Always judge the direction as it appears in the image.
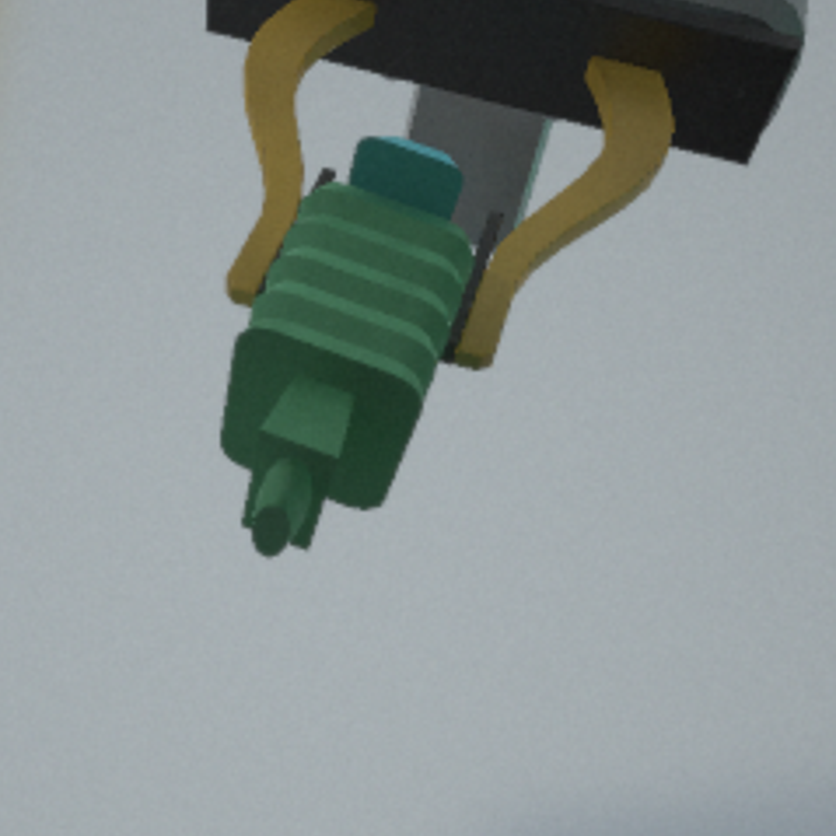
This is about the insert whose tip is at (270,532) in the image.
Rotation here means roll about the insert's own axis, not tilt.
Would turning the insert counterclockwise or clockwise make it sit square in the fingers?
Counterclockwise
